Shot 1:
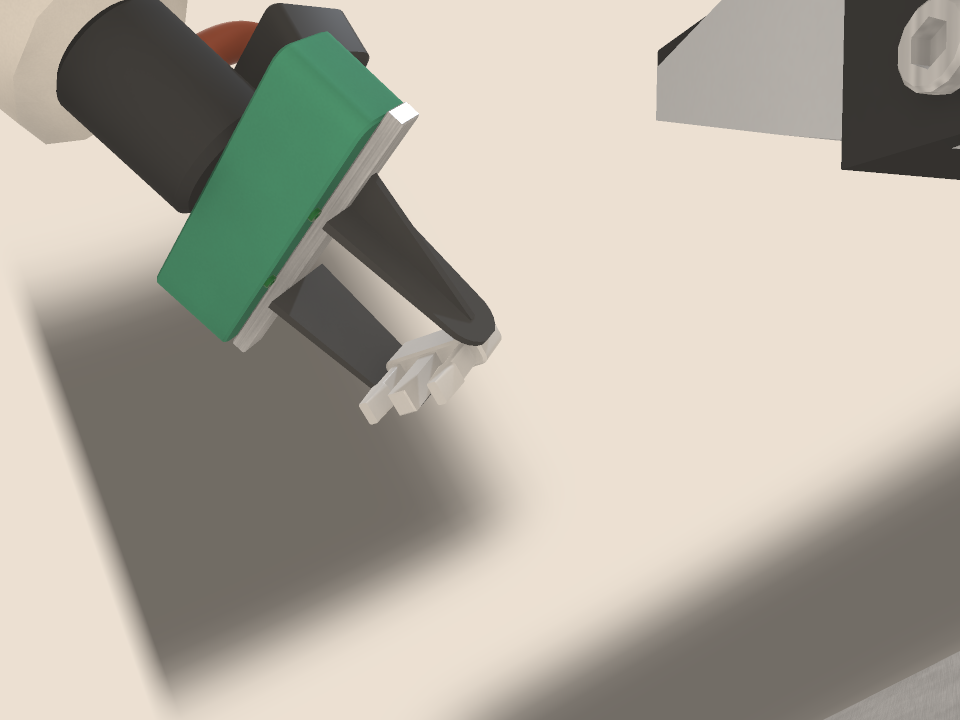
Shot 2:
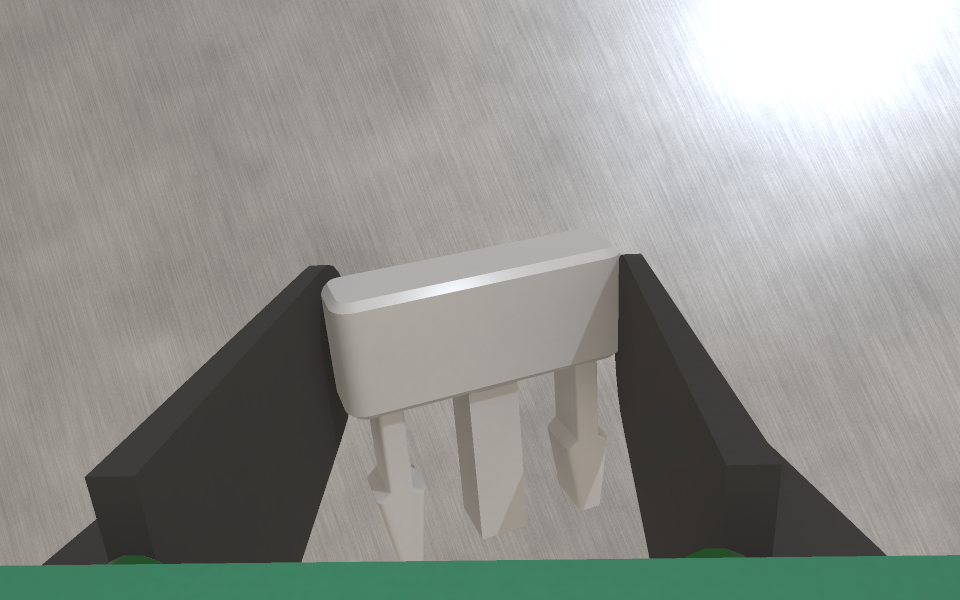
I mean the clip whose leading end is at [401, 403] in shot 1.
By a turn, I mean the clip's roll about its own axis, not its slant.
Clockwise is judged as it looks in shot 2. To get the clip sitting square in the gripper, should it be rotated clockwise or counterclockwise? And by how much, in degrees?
Clockwise, 23.2°
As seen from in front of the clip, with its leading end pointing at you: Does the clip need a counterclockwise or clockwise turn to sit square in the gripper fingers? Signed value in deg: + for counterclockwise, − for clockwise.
+23.2
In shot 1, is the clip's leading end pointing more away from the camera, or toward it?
Toward
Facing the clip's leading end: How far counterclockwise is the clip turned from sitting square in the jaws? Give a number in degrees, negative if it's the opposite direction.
-23.2
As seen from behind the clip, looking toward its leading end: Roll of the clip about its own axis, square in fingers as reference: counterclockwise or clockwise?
Counterclockwise
